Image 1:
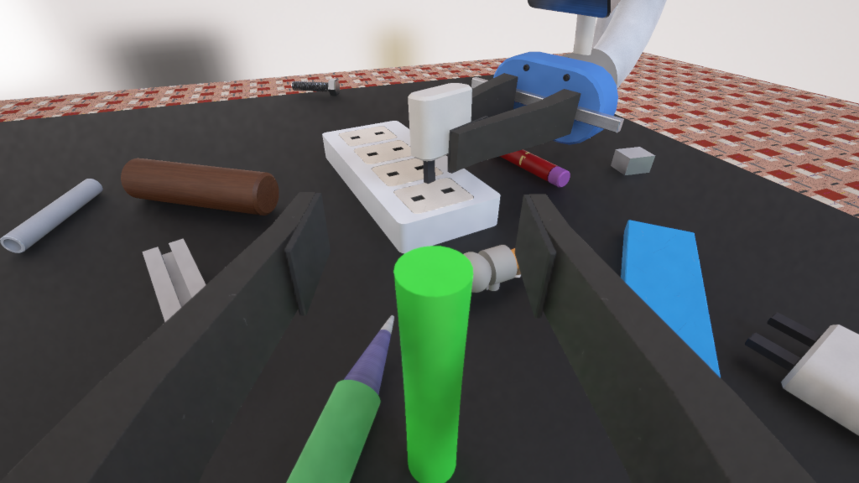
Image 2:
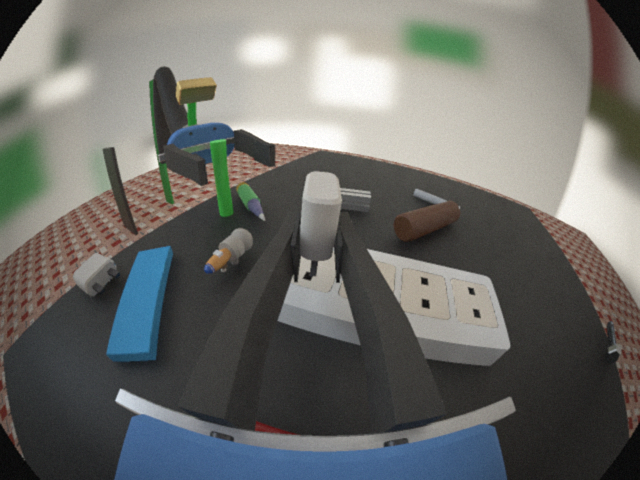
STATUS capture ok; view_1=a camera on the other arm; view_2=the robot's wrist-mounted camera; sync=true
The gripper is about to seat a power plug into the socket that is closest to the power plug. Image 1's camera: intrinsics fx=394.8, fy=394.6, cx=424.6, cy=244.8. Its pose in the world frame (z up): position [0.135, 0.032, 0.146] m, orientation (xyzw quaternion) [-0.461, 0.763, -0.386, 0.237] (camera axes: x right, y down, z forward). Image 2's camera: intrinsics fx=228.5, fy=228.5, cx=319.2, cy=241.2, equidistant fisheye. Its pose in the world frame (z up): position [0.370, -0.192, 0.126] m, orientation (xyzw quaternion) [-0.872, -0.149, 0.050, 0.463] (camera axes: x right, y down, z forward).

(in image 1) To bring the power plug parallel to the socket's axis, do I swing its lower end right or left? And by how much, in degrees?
left, 1°
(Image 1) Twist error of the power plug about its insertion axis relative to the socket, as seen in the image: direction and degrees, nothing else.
counterclockwise 17°
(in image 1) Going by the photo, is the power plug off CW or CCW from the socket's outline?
It's off 17° CCW.
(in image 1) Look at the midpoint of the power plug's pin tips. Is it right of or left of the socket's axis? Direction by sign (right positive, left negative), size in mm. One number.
5.3
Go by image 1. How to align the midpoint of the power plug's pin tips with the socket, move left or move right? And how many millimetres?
left, 5.3 mm
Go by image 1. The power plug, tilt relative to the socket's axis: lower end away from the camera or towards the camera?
towards
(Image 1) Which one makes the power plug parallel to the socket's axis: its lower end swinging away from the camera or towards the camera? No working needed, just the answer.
away
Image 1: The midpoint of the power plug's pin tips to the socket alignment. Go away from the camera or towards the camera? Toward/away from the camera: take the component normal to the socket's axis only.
towards
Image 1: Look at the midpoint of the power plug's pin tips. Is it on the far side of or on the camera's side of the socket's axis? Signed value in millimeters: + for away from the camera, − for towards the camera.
5.2
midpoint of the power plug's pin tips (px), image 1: (441, 176)
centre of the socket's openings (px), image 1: (433, 194)
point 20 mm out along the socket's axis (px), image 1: (433, 165)
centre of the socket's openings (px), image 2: (313, 265)
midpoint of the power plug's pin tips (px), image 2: (313, 261)
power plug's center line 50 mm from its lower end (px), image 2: (322, 189)
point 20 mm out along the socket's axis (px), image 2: (315, 242)
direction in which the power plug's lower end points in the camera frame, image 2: [-0.10, 0.81, 0.58]
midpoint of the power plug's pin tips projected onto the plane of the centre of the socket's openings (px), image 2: (313, 273)
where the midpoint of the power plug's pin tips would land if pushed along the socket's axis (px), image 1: (441, 190)
